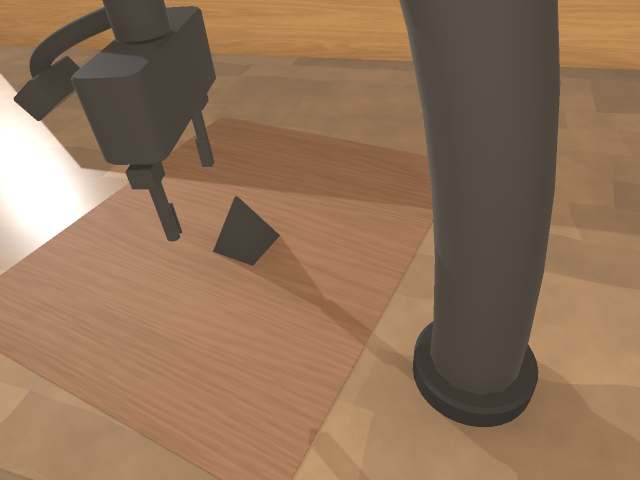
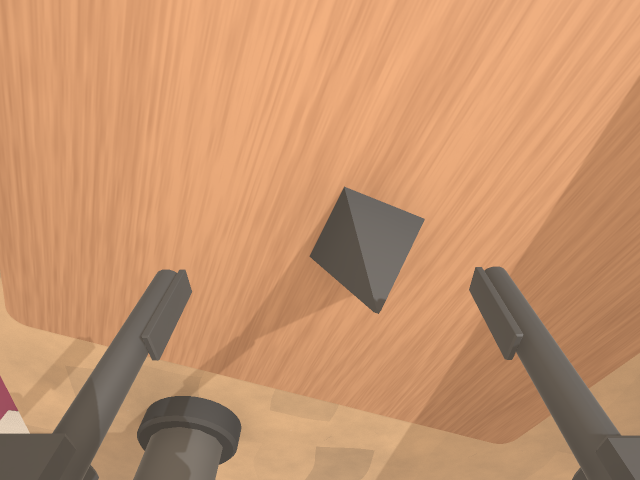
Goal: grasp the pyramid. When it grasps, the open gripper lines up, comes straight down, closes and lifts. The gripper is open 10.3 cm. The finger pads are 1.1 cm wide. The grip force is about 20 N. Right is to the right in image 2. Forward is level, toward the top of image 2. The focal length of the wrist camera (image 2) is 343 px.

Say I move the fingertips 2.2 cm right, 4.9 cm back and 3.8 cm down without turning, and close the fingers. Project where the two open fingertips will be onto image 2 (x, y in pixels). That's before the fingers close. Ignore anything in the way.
(271, 305) and (464, 304)

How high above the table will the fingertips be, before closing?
4.0 cm

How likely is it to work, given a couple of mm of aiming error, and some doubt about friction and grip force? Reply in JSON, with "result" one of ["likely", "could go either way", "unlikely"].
{"result": "unlikely"}

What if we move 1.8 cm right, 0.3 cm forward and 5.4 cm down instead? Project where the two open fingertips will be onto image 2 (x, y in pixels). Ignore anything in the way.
(260, 204) and (471, 201)

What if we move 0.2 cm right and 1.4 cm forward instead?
(186, 248) and (487, 245)

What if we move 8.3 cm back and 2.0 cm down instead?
(233, 373) and (421, 372)

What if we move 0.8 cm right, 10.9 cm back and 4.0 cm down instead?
(257, 370) and (419, 370)

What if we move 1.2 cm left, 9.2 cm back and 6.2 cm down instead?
(231, 325) and (386, 325)

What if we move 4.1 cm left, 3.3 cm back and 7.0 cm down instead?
(172, 245) and (346, 243)

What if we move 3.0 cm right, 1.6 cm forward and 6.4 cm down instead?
(286, 173) and (495, 170)
